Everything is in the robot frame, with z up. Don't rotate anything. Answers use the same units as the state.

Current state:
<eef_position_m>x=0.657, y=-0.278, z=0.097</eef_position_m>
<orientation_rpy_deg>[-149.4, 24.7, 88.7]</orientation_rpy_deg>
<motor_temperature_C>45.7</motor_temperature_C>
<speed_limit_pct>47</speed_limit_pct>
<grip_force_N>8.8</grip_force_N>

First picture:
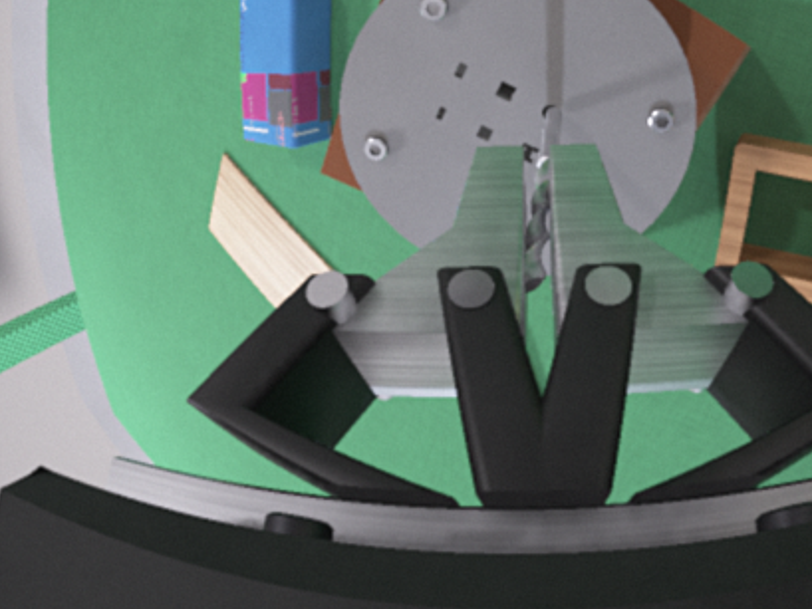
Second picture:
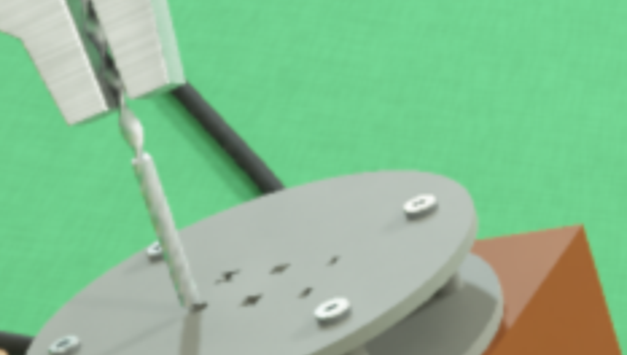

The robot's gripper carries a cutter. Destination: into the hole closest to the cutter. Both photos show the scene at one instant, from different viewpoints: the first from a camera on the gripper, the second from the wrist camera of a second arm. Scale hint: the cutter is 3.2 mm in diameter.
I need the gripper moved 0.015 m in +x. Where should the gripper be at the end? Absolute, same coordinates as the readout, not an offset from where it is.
x=0.672, y=-0.278, z=0.097
